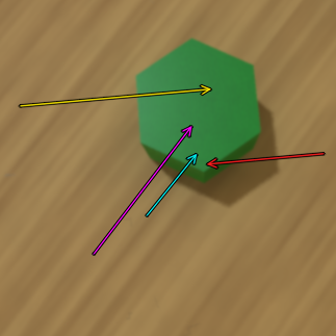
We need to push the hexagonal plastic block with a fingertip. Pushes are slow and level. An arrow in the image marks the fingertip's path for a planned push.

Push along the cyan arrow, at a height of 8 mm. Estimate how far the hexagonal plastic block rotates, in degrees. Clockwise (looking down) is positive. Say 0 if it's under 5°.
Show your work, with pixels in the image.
The push goes from [146, 215] to [195, 154].
In the image, it goes mostly up.
The center of mass is at [198, 114]. Projected to the push's height, it's at [198, 119].
The push's line passes right of the center of mass.
Pushing up, right of the center of mass, turns it counterclockwise.
Answer: -15
